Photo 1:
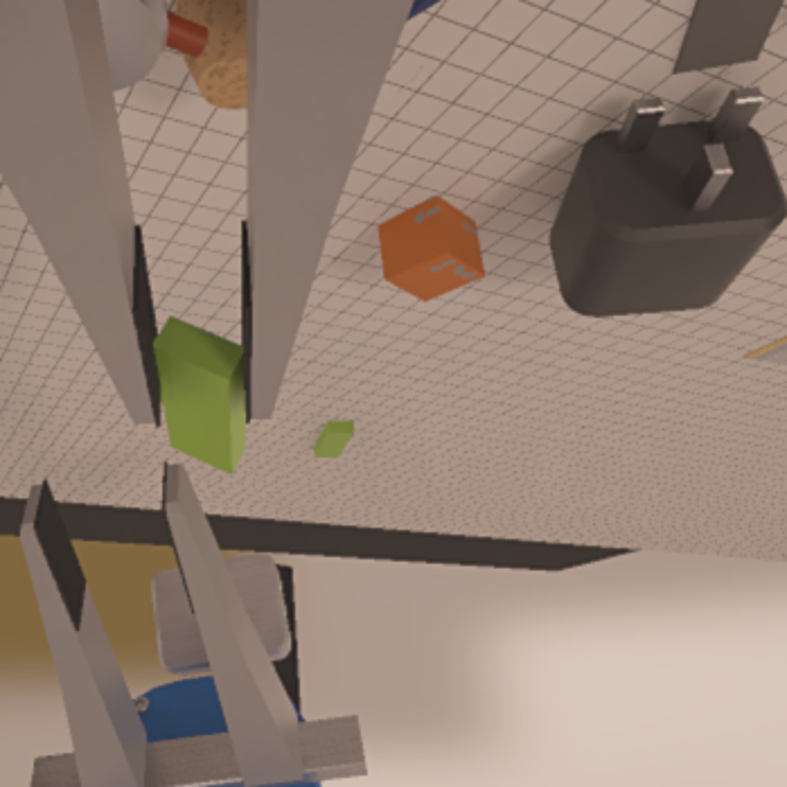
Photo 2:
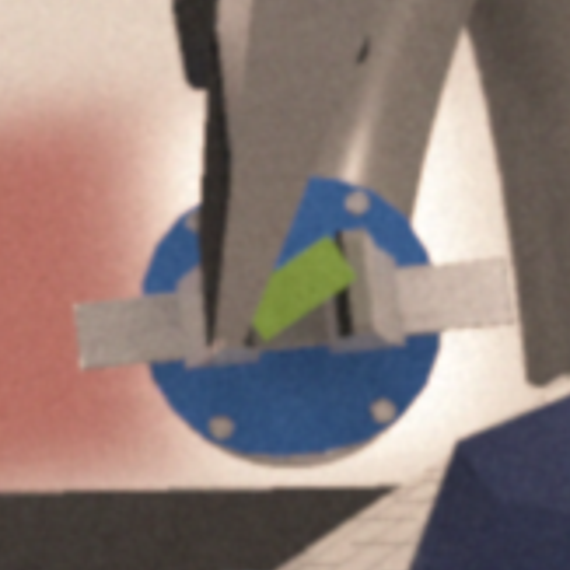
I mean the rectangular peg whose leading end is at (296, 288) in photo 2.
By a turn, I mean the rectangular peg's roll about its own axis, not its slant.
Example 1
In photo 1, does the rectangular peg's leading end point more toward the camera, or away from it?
away
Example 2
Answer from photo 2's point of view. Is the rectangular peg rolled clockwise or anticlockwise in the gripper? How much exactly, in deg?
anticlockwise, 28.3°
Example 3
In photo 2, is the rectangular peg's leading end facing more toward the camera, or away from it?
toward
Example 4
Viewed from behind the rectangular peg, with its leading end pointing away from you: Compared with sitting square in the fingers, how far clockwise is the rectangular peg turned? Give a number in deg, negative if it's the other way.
28.3
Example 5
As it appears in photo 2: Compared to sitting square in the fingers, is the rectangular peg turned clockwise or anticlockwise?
anticlockwise
